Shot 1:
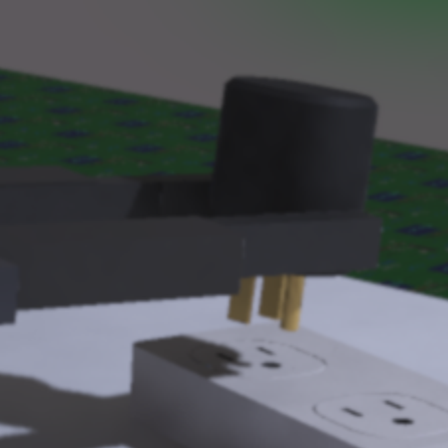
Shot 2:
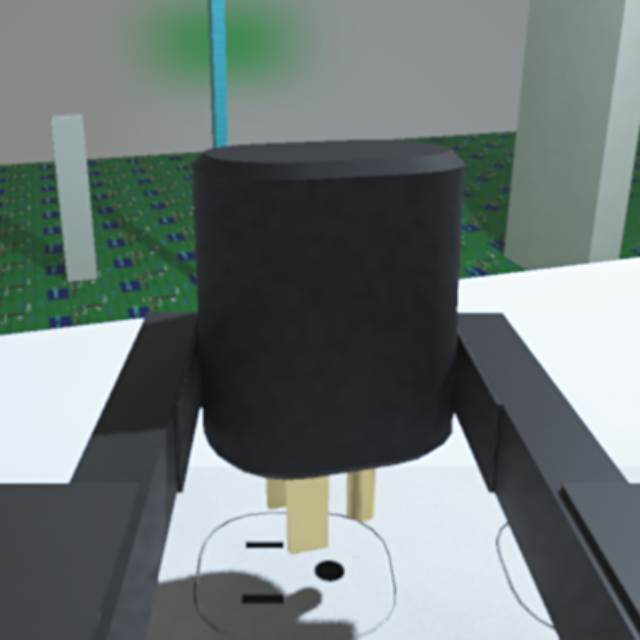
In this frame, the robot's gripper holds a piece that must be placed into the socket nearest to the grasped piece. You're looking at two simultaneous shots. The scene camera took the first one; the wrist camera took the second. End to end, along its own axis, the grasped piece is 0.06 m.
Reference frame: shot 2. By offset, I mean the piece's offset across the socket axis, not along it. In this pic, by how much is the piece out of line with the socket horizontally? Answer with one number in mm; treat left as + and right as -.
-5.2 mm
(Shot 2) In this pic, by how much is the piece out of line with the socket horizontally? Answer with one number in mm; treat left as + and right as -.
-5.2 mm
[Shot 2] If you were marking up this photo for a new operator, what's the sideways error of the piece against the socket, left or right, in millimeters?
Right, 5.2 mm
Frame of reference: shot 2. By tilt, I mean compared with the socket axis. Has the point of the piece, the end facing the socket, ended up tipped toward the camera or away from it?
Toward the camera
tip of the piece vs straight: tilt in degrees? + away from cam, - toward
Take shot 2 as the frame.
-6.0°
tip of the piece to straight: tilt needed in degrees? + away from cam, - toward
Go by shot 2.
+6.0°
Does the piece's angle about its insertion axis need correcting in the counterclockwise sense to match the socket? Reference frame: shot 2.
No.
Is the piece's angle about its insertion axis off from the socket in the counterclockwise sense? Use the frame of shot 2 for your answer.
Yes.
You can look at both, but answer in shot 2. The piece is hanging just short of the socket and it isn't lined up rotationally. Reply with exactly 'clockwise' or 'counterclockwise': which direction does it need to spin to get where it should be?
clockwise
